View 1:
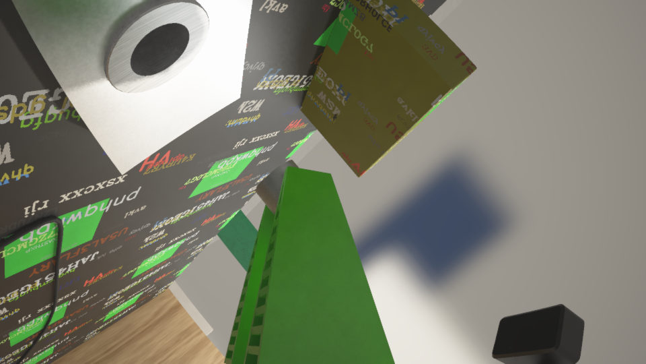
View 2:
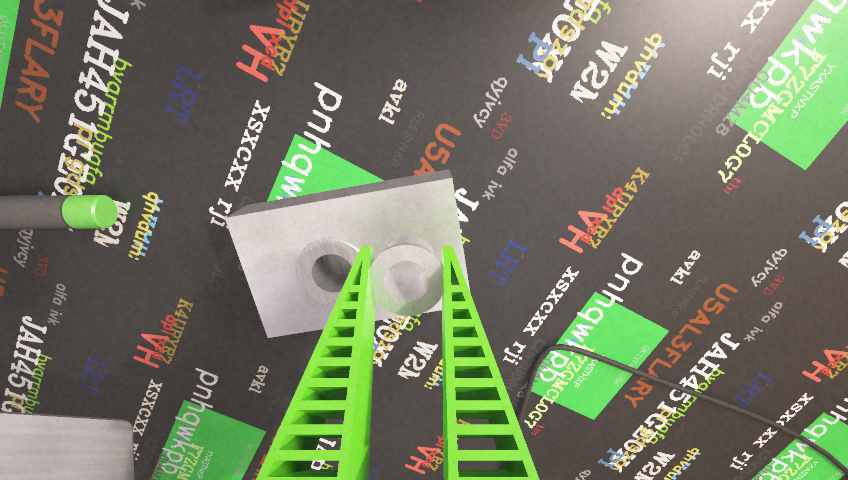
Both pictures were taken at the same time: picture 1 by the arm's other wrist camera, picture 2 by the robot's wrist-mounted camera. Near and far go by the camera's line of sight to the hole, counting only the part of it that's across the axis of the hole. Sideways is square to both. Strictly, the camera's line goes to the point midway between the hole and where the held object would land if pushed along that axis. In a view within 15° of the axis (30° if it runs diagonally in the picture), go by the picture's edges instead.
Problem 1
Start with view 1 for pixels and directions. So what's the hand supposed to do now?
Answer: Shift the held part 3 mm left and 41 mm towards the camera. Then slide it straight in.
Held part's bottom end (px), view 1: [274, 176]
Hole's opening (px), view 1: [160, 50]
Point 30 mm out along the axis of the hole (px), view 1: [223, 131]
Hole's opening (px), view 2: [332, 273]
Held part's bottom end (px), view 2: [409, 259]
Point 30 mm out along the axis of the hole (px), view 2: [315, 306]
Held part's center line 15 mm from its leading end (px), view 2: [407, 278]
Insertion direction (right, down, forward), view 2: [-0.01, -0.34, 0.94]
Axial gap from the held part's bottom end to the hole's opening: 39 mm
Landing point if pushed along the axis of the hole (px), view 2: [412, 225]
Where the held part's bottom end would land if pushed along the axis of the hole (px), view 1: [209, 96]
